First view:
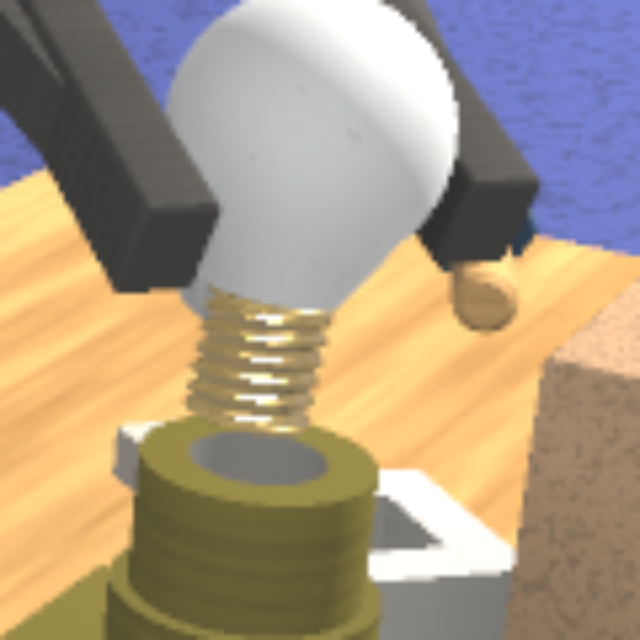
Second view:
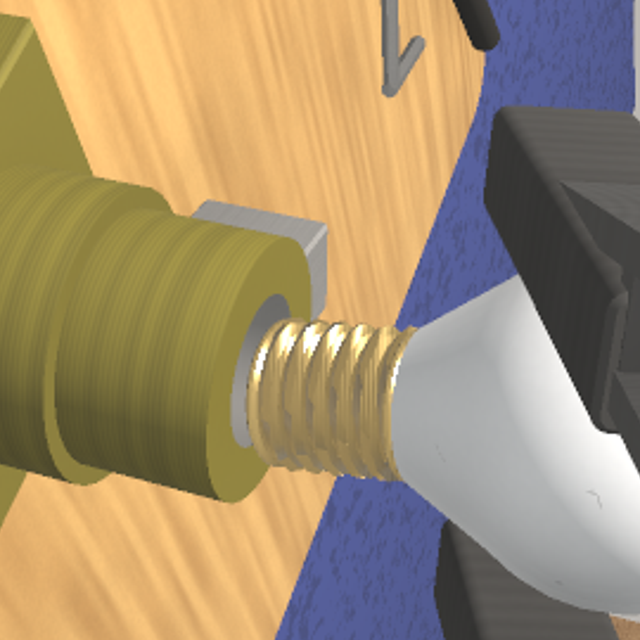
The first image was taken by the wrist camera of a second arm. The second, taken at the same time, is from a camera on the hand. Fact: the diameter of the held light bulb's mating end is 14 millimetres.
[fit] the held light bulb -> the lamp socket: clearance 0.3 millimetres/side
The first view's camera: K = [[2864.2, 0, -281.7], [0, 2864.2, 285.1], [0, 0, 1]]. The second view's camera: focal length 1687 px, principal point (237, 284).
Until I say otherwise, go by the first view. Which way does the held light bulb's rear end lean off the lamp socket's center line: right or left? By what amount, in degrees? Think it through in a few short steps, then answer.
Leading end at (244, 418)
30 mm back along its center line: (305, 147)
If it were straight, that would be at (272, 151)
The difference has a component of 31.8 px right
At about 9.72 px/mm, that's 31.8 / 9.72 = 3.3 mm
Its rear end leans asin(3.3 / 30) = 6° that way, so its leading end points left
Final answer: right, 6°
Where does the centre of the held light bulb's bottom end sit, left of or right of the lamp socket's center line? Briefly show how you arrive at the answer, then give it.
Leading end at (244, 418), lamp socket at (258, 458)
Gap along the axis ≈ 3.1 mm
Pushed straight in, it lands at (241, 445)
Its miss has a component of 18.0 px left
Scale that way ≈ 9.48 px/mm
Offset = 18.0 / 9.48 = 1.9 mm
Final answer: left
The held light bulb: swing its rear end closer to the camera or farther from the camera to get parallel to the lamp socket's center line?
closer
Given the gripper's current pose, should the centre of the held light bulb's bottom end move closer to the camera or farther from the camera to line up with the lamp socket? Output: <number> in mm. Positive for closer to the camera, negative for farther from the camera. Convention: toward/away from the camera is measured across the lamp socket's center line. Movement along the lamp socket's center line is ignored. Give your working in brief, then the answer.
The first view: leading end at (244, 418), lamp socket at (258, 458)
The second view: leading end at (278, 392), lamp socket at (262, 370)
Let g be the gap along the axis, d the offset away from the first view's camera, and s the offset to the right in the first view
s ≈ -1.9 mm
In the first view it looks 4.0 mm out along the axis: 0.93 g + 0.38 d = 4.0
In the second view it looks 1.9 mm out along the axis: 0.95 g - 0.32 d + 0.03 s = 1.9
Solving: g = 3.1 mm, d = 3.0 mm
Final answer: 3.0
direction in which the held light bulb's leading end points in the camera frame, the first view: [-0.18, 0.96, 0.20]
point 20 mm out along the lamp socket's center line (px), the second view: (469, 419)
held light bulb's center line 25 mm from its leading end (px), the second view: (545, 418)
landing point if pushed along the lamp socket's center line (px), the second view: (247, 384)
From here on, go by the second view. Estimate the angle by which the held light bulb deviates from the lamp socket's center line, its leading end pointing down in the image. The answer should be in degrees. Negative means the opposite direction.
7
